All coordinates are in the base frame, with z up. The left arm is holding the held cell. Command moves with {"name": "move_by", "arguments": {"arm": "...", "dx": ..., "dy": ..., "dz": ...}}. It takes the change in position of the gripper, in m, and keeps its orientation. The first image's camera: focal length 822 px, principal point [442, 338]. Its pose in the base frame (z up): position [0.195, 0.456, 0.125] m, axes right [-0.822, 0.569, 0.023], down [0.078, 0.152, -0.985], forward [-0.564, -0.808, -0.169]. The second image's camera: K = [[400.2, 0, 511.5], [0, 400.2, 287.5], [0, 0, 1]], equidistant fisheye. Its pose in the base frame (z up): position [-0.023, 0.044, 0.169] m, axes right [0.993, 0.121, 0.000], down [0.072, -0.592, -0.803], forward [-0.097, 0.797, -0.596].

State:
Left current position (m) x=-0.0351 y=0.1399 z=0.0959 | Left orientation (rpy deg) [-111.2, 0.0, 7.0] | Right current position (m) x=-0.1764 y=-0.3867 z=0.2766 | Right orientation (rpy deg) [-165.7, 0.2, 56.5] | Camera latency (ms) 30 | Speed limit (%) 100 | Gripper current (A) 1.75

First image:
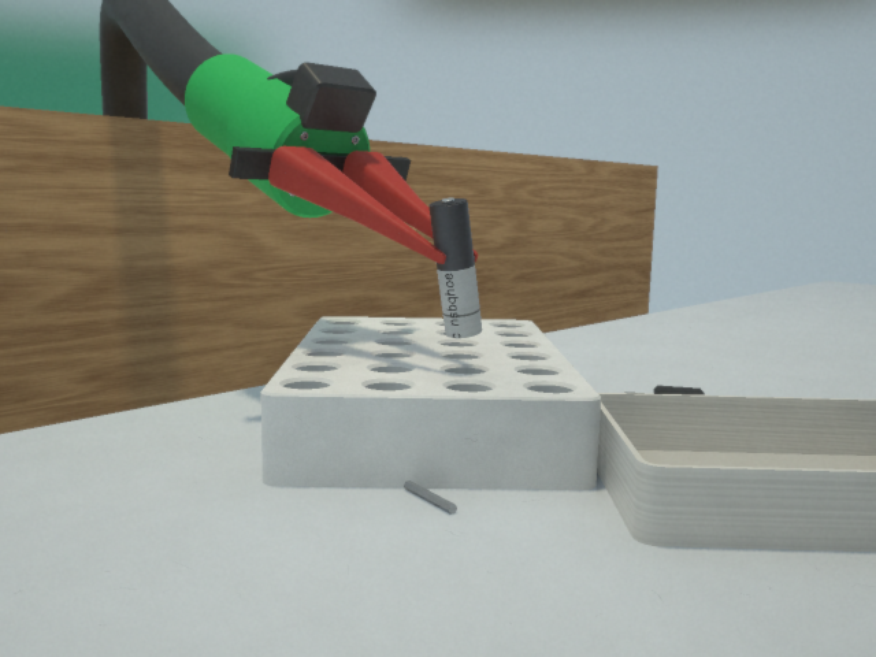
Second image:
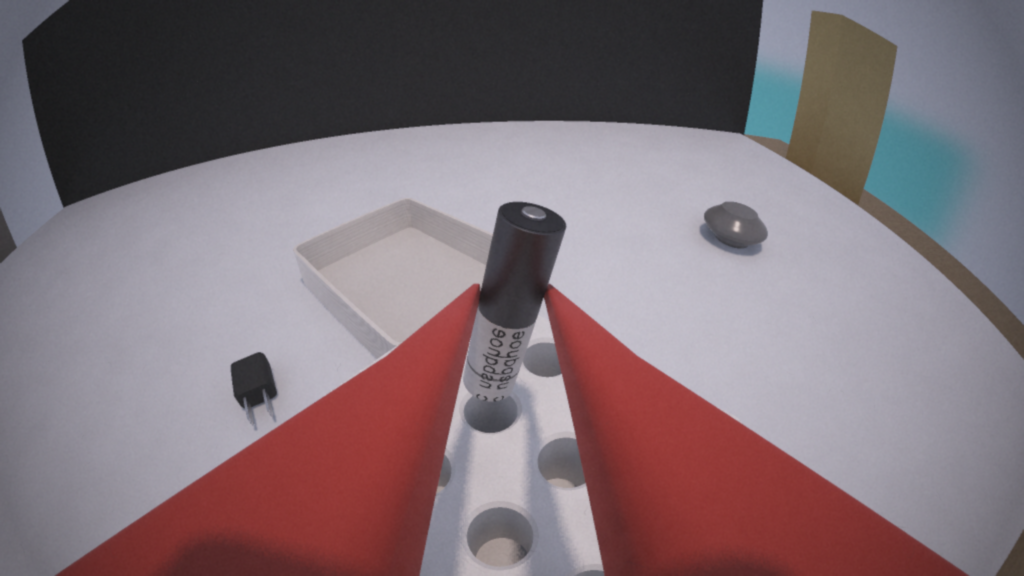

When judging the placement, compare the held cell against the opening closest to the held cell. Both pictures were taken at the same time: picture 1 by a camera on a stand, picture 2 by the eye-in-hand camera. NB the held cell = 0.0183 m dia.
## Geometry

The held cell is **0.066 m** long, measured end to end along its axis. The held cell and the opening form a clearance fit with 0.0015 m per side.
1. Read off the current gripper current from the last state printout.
1.75 A

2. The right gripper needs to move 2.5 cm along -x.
{"name": "move_by", "arguments": {"arm": "right", "dx": -0.0250, "dy": 0.0000, "dz": 0.0000}}
